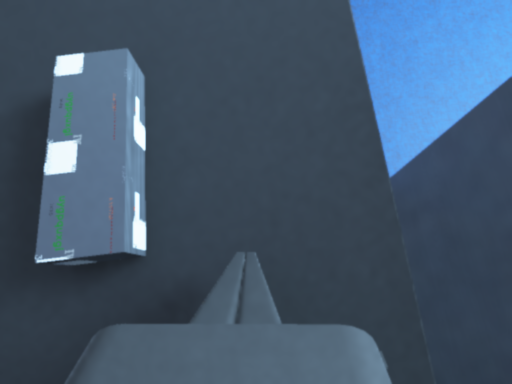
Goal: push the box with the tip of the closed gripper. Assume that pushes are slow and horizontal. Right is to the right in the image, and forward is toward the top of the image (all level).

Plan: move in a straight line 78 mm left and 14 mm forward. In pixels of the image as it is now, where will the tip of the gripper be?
[98, 233]

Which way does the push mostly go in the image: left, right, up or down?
left

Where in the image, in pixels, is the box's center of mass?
[99, 153]

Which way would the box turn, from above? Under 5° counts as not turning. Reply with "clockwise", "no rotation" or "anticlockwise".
clockwise

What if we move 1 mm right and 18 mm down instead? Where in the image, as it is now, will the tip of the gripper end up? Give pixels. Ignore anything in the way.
[249, 263]

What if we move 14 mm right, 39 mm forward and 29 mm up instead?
[275, 166]

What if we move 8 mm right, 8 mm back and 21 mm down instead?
[262, 277]
